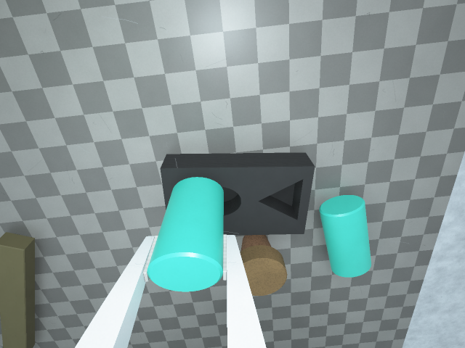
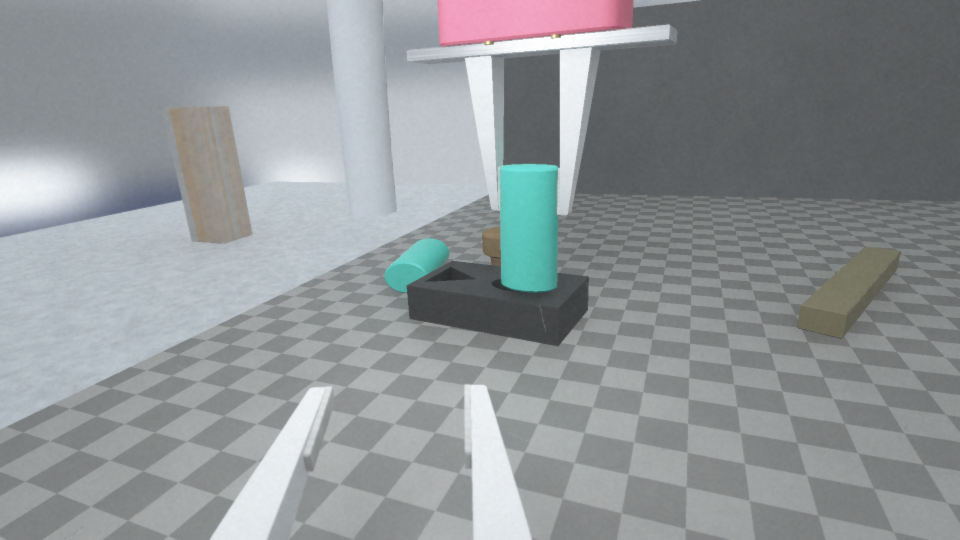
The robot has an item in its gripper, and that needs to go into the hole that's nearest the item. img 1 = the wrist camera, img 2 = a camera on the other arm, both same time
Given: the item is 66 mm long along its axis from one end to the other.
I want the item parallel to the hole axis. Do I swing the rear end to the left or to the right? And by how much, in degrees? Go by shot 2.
0.8° left

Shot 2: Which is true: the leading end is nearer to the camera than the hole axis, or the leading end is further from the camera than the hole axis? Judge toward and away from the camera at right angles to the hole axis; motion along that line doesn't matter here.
nearer

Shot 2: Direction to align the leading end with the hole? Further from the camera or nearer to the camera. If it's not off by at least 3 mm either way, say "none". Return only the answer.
further

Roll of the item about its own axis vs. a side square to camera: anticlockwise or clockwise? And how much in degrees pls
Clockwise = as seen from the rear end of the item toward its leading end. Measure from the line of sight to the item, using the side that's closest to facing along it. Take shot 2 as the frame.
22.6° clockwise
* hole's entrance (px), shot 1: (216, 201)
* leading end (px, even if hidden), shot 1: (198, 192)
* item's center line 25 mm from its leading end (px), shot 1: (194, 216)
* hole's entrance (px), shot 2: (517, 284)
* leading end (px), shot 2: (528, 285)
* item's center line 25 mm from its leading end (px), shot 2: (528, 242)
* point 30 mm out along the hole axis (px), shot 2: (516, 235)
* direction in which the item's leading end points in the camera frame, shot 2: [0.03, 0.95, 0.31]
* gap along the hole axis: 4.3 mm
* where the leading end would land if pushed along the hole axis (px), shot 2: (528, 292)
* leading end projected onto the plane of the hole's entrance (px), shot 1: (198, 188)
